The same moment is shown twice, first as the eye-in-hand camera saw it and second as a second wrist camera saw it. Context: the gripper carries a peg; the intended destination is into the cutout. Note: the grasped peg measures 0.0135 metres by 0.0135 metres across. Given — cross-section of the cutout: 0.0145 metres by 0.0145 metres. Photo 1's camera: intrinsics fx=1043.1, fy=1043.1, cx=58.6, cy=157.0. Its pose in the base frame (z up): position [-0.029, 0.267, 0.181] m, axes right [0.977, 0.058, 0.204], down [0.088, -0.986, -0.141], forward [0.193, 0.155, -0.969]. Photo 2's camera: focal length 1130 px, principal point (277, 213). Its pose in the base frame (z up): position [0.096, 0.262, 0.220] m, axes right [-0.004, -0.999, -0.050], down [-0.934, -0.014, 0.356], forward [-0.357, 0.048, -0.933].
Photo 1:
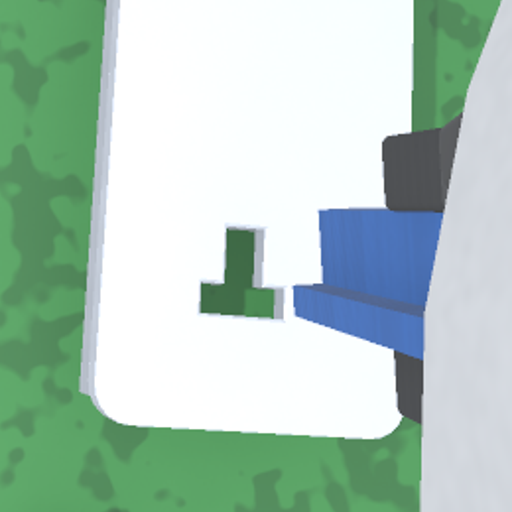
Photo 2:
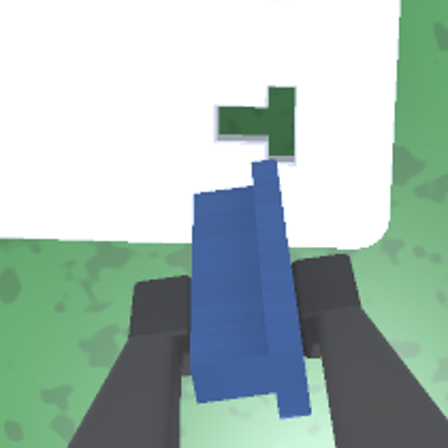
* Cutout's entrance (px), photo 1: (245, 271)
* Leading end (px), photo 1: (342, 260)
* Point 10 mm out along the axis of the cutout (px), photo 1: (269, 269)
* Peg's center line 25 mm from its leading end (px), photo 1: (427, 273)
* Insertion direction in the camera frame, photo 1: [-0.20, 0.14, 0.97]
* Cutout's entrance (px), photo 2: (255, 125)
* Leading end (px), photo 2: (238, 203)
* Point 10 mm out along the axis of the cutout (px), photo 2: (251, 141)
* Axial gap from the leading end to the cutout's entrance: 37.3 mm
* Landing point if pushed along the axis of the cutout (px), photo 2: (255, 133)
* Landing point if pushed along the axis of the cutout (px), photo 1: (235, 270)

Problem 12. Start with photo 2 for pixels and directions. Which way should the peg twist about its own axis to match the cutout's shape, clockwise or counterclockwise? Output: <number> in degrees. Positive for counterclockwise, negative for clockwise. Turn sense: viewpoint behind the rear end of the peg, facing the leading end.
-8

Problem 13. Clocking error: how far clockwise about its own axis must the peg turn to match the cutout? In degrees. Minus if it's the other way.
8

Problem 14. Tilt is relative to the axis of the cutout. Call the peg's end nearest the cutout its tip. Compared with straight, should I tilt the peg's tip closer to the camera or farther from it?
Farther from the camera.

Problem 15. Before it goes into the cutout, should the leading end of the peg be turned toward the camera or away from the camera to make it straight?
away

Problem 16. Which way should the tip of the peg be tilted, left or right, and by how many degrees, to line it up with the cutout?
Right, 7 degrees

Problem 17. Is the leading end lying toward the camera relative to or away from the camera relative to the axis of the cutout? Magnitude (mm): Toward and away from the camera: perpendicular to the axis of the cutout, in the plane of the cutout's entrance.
Away, 1.6 mm

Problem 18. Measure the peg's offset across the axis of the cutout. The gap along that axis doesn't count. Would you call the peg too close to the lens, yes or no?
No
